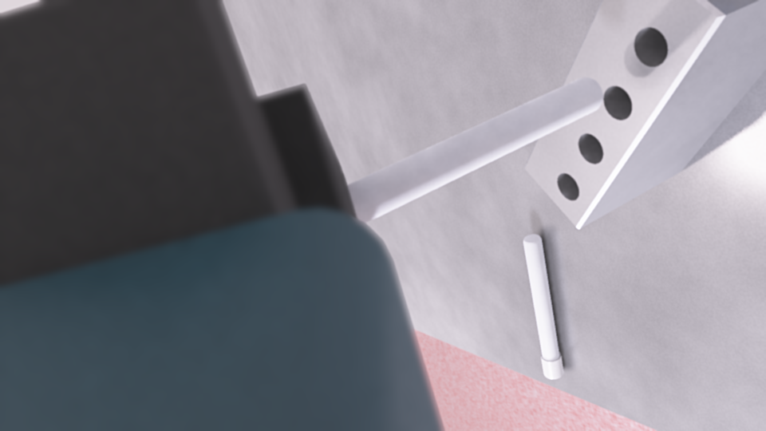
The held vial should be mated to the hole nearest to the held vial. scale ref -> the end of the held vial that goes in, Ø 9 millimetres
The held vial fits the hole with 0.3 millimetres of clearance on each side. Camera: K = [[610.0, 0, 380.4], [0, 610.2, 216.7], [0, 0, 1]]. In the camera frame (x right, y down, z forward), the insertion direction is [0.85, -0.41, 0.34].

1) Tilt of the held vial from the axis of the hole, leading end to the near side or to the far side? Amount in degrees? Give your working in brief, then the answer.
If it were straight, the held vial would be seen about 48° from end-on
It's seen about 47° from end-on
Its back end leans 48 - 47 = 1° to the near side, so its leading end points to the far side
=> 1° to the far side
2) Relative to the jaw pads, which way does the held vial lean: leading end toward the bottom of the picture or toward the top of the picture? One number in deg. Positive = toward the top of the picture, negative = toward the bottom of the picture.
0
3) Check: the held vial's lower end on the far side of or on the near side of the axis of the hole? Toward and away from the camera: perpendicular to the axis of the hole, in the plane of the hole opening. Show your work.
Leading end at [590, 93], hole at [617, 103]
Gap along the axis ≈ 10.3 mm
Pushed straight in, it lands at [619, 79]
Its miss has a component of 11.6 px to the near side
Scale that way ≈ 2.89 px/mm
Offset = 11.6 / 2.89 = 4.0 mm
=> near side
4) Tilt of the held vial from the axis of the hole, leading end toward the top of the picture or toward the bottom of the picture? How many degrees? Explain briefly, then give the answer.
Leading end at [590, 93]
50 mm back along its center line: [430, 168]
If it were straight, that would be at [428, 168]
The difference has a component of 1.5 px toward the bottom of the picture
At about 4.47 px/mm, that's 1.5 / 4.47 = 0.3 mm
Its back end leans asin(0.3 / 50) = 0° that way
=> 0°
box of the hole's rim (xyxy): [603, 85, 632, 120]
